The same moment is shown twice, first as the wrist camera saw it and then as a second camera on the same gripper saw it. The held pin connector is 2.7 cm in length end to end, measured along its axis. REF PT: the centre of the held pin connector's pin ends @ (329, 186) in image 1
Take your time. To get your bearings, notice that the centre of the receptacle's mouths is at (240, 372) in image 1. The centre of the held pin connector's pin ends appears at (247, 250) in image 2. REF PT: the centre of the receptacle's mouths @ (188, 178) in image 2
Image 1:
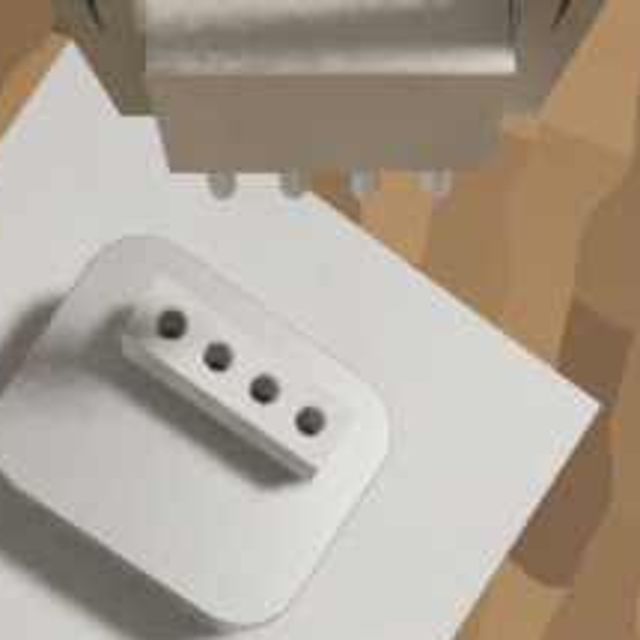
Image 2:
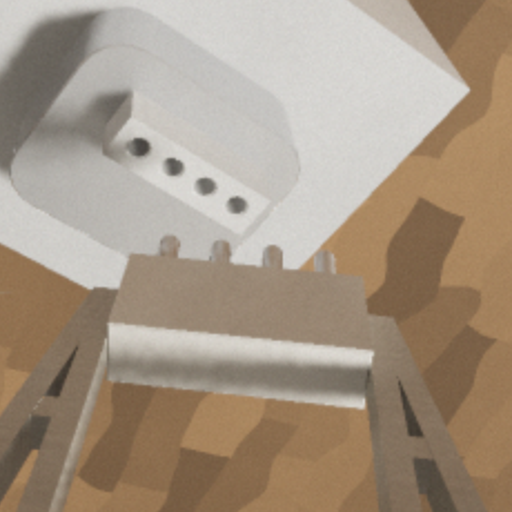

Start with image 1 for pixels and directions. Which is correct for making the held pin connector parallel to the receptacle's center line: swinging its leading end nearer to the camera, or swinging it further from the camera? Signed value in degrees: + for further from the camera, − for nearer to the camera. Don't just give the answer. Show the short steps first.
If it were straight, the held pin connector would be seen about 25° from end-on
It's seen about 29° from end-on
Its tail end leans 29 - 25 = 4° further from the camera, so its leading end points nearer to the camera
Answer: +4
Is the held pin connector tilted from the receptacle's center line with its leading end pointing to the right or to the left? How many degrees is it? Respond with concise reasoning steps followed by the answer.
Leading end at (329, 186)
20 mm back along its center line: (328, 73)
If it were straight, that would be at (357, 93)
The difference has a component of 33.5 px to the left
At about 10.61 px/mm, that's 33.5 / 10.61 = 3.2 mm
Its tail end leans asin(3.2 / 20) = 9° that way, so its leading end points to the right
Answer: 9° right
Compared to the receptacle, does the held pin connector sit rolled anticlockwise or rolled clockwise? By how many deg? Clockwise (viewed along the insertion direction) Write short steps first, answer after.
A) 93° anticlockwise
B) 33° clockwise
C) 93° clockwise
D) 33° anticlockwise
Across its leading end, its midline runs from (210, 186) to (447, 185)
Matched to the receptacle, that would run from (230, 123) to (428, 248)
So it's rolled about 33° anticlockwise
Answer: D
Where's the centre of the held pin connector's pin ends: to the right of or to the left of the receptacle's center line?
right
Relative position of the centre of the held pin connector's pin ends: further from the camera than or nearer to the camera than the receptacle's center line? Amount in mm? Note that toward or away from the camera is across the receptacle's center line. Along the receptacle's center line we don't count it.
12.6 mm further
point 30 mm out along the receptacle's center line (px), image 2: (192, 276)
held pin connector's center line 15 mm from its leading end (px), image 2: (241, 309)
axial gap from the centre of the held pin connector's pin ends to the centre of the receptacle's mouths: 37.1 mm
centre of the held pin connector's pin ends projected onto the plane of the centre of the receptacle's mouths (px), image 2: (231, 131)
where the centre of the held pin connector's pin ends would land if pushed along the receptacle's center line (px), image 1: (294, 299)
